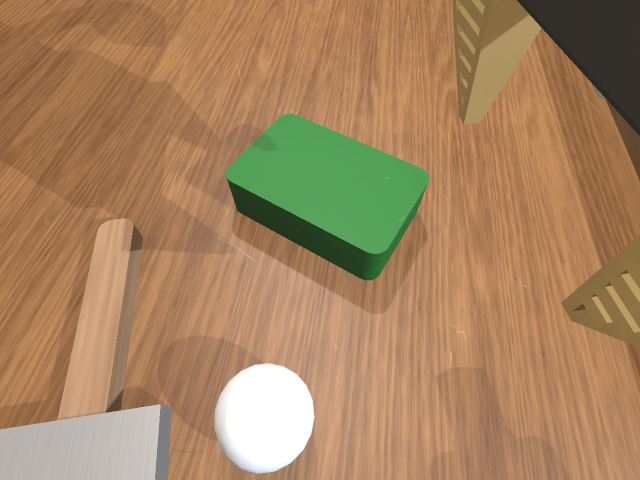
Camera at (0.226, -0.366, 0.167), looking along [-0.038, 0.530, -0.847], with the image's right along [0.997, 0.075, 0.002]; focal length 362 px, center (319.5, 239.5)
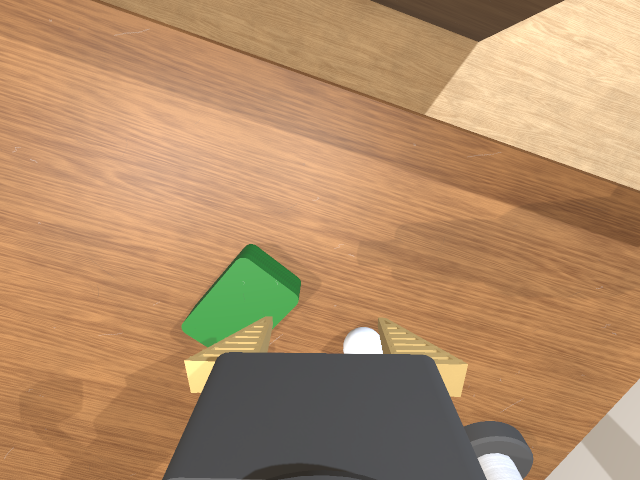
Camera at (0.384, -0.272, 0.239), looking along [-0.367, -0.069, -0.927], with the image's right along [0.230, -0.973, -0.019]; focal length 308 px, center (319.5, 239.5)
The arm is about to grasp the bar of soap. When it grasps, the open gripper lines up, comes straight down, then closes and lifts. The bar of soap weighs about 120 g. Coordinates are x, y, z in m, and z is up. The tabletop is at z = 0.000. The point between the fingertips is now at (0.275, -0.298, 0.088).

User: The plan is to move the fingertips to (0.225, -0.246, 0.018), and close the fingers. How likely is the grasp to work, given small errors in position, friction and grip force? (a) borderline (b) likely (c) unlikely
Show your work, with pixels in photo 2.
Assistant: Open fingertips: (215, 304) and (288, 305)
Their height above the table: 0.018 m
Way in: a finger hits the bar of soap at (290, 308).
Answer: c

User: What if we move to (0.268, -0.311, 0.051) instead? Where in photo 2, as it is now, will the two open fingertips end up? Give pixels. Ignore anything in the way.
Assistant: (296, 299) and (383, 300)

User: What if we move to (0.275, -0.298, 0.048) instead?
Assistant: (281, 286) and (369, 286)

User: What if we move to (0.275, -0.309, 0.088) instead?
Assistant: (291, 324) and (395, 325)

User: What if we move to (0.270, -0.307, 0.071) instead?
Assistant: (288, 312) and (384, 313)

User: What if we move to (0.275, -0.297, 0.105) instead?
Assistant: (265, 339) and (380, 340)

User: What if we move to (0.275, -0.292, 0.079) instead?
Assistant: (265, 309) and (365, 310)

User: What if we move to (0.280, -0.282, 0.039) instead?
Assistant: (263, 268) and (348, 269)
